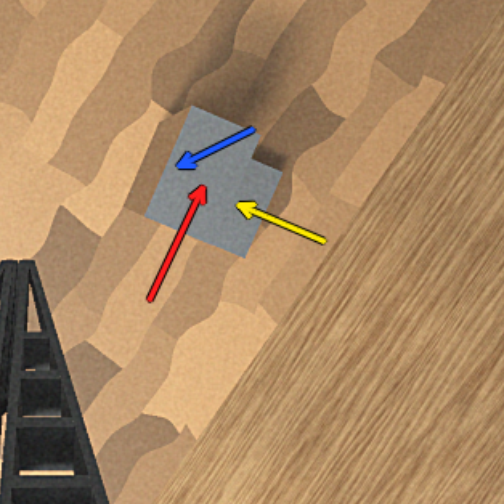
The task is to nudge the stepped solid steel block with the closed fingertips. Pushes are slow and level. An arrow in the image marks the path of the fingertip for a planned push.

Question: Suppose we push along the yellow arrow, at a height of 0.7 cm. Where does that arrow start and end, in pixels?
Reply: From (323, 241) to (239, 205)

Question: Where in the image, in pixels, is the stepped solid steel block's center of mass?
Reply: (189, 179)

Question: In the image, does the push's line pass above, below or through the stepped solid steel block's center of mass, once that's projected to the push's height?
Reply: Through it

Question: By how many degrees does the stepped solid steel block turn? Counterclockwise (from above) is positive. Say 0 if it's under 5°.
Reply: 0
